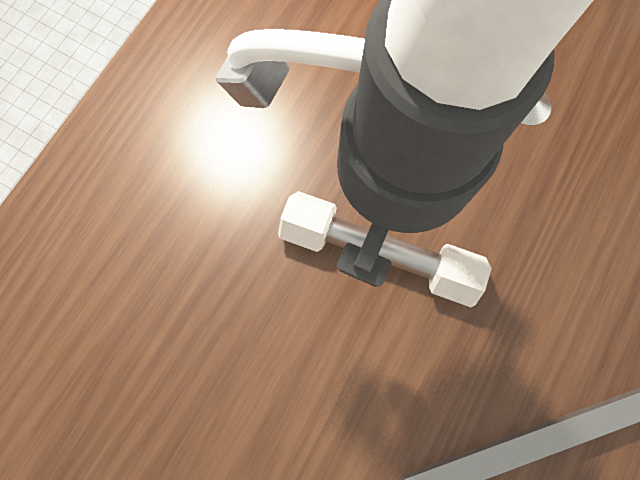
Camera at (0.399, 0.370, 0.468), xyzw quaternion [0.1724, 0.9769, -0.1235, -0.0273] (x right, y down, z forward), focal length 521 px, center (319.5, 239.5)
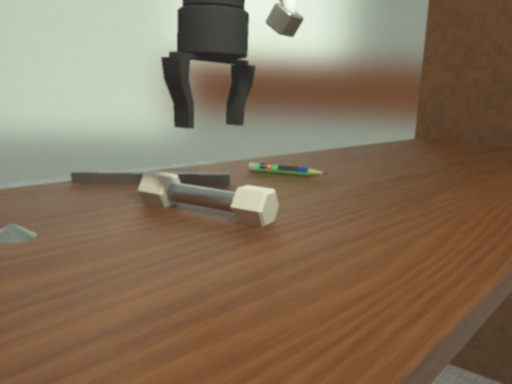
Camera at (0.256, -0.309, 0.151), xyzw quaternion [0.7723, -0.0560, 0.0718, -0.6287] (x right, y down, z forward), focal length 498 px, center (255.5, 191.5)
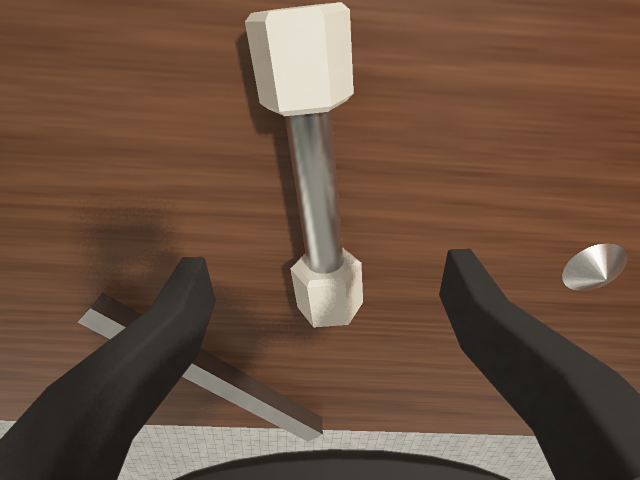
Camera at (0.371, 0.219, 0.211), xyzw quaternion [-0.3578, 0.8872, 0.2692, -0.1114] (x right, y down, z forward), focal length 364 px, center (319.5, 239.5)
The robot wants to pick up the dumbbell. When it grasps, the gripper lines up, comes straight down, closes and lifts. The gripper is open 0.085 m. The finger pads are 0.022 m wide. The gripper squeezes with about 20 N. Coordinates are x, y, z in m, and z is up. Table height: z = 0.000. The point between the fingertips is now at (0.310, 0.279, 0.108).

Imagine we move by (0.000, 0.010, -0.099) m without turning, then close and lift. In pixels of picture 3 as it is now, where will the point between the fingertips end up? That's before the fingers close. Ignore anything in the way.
(311, 180)

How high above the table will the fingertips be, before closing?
0.008 m

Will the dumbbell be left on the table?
No.

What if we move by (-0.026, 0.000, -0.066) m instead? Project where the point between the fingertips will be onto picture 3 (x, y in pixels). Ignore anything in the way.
(358, 225)

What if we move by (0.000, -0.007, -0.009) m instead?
(339, 251)
